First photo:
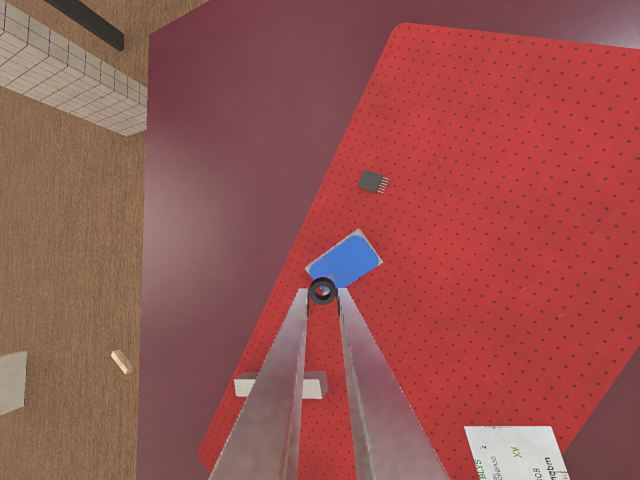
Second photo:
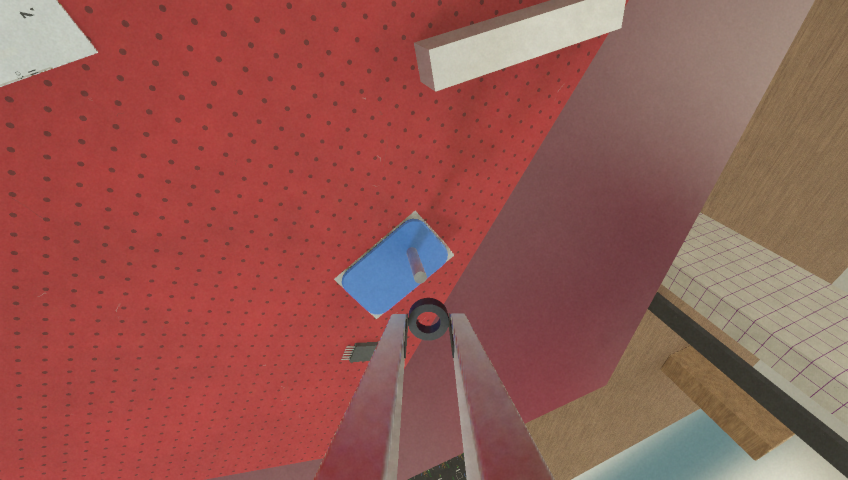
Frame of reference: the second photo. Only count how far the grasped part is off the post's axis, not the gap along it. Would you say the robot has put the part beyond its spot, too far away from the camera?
Yes
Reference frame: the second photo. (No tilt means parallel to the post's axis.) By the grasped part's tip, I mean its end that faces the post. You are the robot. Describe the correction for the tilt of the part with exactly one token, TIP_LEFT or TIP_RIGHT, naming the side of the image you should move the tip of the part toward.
TIP_LEFT
